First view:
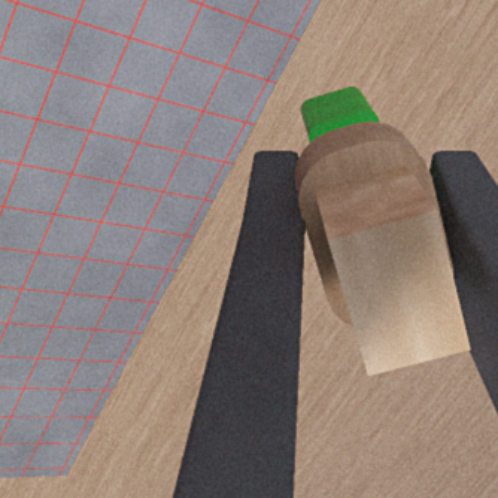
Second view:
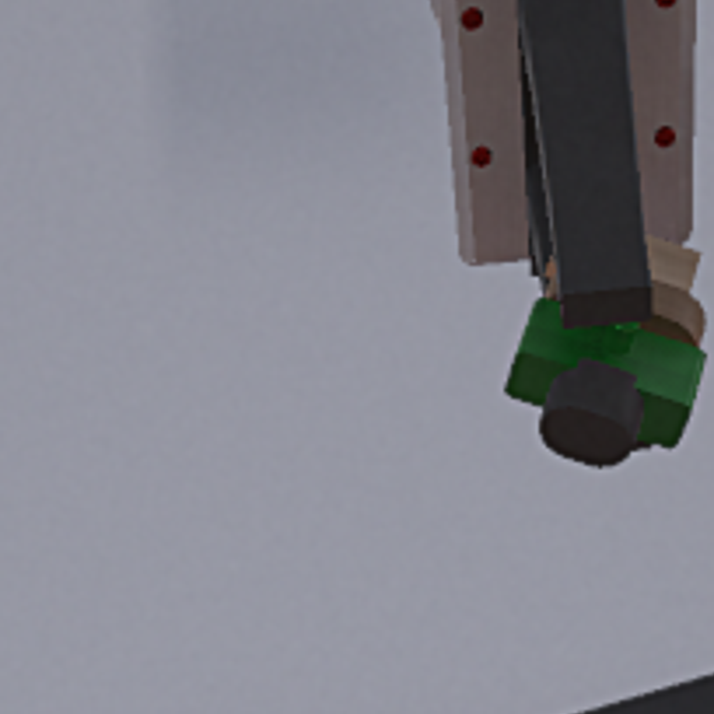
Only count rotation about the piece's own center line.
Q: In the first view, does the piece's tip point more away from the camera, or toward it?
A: away
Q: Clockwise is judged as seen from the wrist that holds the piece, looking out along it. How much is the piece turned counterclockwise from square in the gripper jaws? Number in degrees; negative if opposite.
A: 17.2
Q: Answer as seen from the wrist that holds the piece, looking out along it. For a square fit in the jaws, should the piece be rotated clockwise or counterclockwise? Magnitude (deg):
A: 17.2° clockwise
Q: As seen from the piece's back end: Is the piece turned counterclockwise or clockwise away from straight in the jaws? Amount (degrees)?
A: 17.2° counterclockwise
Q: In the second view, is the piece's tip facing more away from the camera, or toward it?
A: toward
